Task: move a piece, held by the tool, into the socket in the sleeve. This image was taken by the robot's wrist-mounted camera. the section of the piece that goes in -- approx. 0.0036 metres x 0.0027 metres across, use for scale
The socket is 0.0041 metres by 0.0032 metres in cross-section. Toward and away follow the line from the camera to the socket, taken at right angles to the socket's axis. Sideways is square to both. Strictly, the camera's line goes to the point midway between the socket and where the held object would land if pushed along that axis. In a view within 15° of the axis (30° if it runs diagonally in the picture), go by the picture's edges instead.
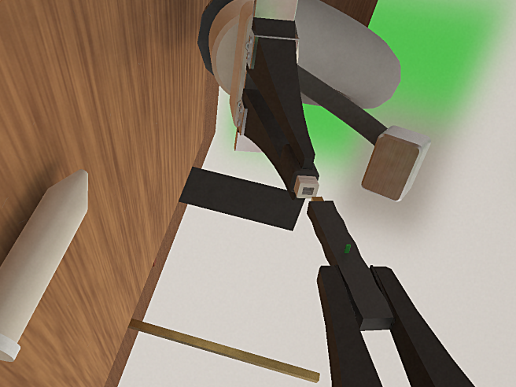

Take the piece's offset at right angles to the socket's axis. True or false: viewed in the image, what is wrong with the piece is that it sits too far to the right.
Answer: True

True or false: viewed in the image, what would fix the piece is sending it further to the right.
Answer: False

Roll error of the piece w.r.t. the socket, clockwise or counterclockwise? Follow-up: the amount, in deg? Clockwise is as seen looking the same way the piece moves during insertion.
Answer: Can't tell exactly from this view: somewhere between 17° clockwise and 12° counterclockwise. I'd look again from closer, or from another side.

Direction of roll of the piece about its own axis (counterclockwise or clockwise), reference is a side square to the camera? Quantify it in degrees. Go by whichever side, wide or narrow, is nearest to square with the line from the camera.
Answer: Hard to tell from this view: somewhere between 45° clockwise and 16° clockwise. I'd look again from closer, or from another side.

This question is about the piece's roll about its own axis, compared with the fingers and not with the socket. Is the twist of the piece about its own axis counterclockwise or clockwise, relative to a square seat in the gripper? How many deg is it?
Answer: Can't tell exactly from this view: probably between 18° clockwise and 12° counterclockwise. I'd look again from closer, or from another side.

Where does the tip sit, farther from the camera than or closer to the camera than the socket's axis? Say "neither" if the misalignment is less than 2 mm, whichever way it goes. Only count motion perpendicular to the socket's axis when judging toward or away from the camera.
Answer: closer

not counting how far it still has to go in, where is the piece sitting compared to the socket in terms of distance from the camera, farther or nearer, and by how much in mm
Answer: nearer, 2.4 mm

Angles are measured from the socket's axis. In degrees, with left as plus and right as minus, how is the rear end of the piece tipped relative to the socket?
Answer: -2°

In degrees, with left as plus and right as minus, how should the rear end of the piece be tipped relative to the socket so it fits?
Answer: +2°

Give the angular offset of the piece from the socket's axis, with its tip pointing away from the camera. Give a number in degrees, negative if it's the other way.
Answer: -1
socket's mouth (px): [307, 191]
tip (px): [316, 199]
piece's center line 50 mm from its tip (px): [366, 303]
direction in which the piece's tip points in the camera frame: [-0.07, -0.63, 0.77]
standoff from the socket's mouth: 10.2 mm
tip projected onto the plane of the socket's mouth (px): [309, 184]
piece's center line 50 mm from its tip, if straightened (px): [359, 303]
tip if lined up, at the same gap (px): [314, 206]
